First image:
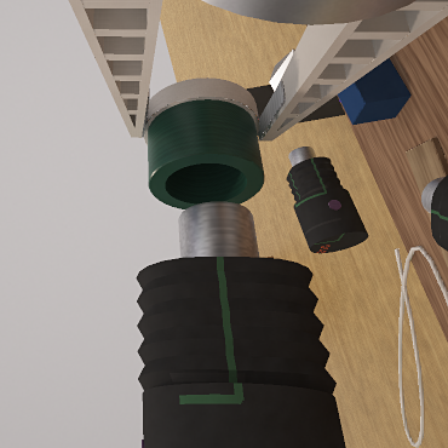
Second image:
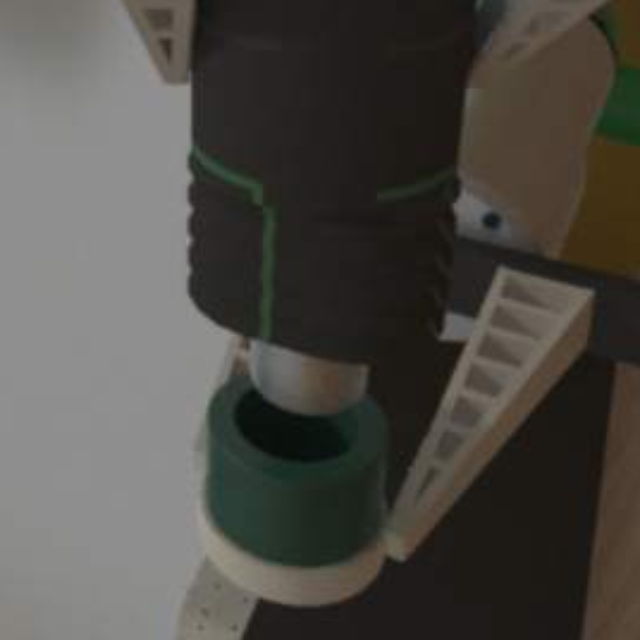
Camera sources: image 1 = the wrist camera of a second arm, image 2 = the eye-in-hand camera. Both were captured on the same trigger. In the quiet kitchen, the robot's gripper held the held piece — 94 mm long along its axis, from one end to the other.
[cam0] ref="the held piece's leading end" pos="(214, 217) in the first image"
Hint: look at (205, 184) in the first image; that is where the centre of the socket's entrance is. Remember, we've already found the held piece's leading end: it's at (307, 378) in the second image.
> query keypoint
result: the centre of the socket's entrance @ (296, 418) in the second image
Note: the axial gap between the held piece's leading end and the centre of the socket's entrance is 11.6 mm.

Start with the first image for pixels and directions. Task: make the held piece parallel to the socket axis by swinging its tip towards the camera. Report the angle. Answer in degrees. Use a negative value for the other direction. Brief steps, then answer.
Tip at (214, 217)
50 mm back along its center line: (233, 387)
If it were straight, that would be at (232, 386)
The difference has a component of 1.4 px further from the camera
At about 0.73 px/mm, that's 1.4 / 0.73 = 1.9 mm
Its rear end leans asin(1.9 / 50) = 2° that way, so its tip points nearer to the camera
Answer: -2
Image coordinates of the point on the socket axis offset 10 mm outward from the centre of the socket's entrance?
(207, 211)
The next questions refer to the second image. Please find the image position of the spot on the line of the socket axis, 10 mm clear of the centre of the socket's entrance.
(298, 379)
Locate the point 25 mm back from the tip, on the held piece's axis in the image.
(313, 275)
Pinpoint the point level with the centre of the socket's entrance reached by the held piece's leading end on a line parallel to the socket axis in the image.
(304, 424)
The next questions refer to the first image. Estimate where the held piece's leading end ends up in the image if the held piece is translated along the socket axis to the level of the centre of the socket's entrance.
(211, 186)
